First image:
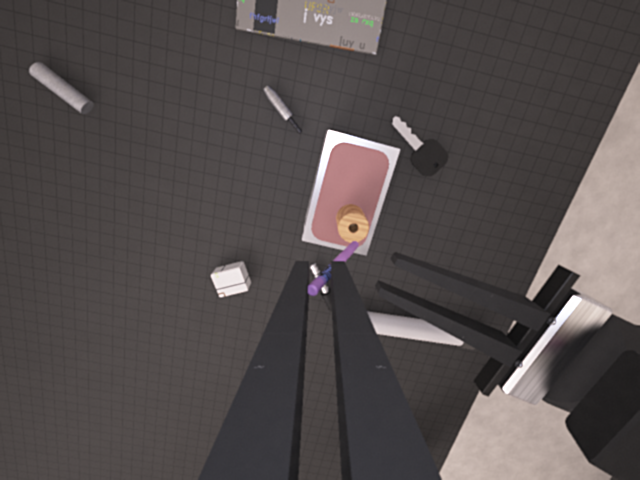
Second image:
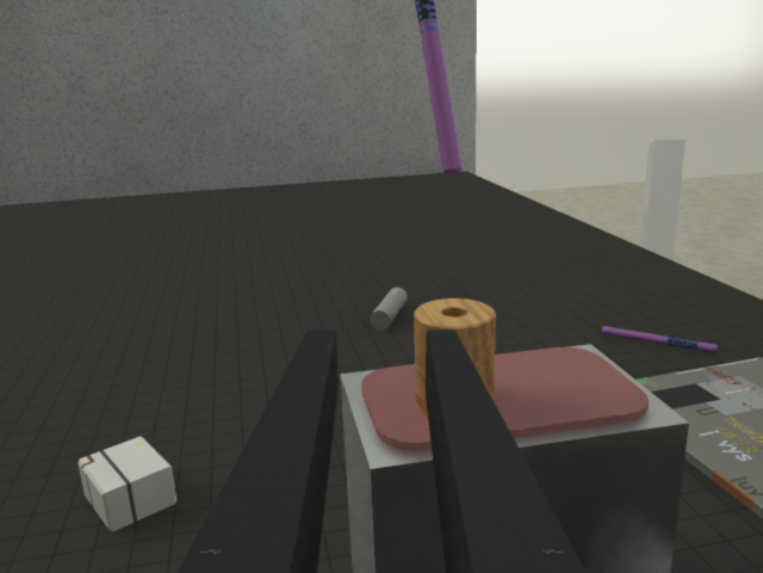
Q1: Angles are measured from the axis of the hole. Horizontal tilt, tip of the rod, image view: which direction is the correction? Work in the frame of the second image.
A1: Left
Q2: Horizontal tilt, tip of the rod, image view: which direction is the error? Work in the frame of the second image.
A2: Right
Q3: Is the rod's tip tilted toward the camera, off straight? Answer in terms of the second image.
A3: Yes.
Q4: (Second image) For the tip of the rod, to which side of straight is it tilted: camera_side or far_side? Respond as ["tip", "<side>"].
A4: ["tip", "camera_side"]
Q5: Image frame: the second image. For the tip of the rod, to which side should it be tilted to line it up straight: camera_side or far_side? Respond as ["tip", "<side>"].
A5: ["tip", "far_side"]
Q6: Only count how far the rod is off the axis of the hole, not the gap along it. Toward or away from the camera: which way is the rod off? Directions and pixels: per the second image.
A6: Away from the camera
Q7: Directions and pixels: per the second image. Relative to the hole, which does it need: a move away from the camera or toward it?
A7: toward
